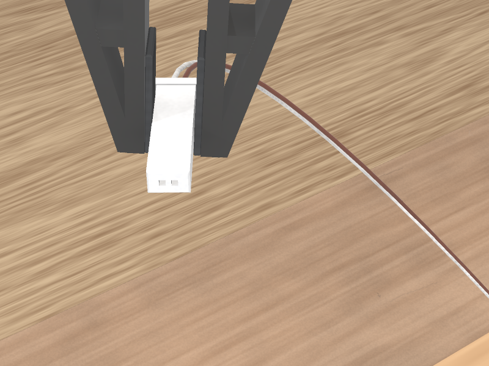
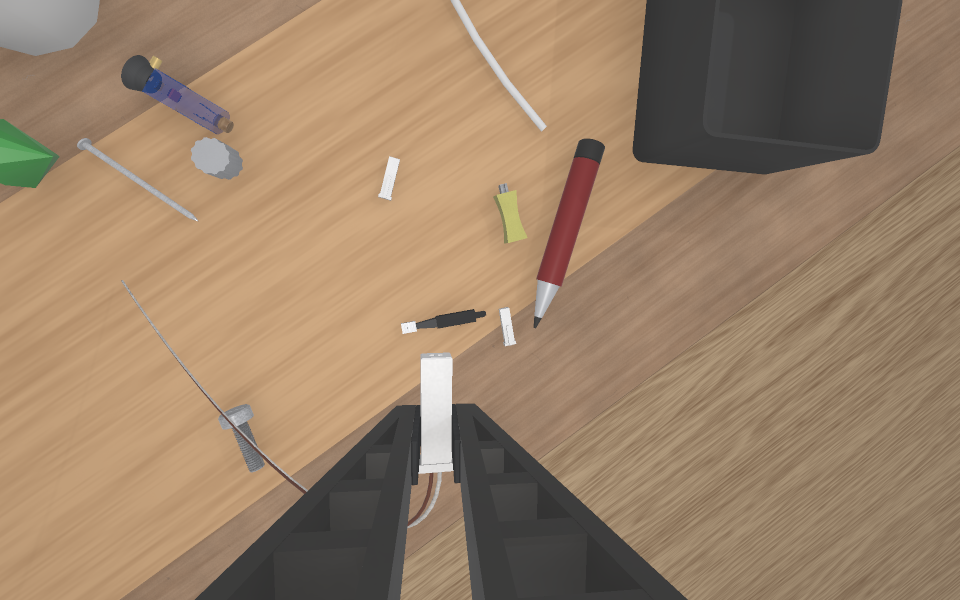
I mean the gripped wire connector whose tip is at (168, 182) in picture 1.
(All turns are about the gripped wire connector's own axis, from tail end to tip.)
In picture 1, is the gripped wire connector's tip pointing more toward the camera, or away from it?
Toward
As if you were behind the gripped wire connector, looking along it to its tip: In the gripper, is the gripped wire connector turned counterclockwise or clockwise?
Clockwise
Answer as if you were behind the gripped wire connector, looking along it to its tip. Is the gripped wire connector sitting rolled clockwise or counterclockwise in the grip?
Clockwise
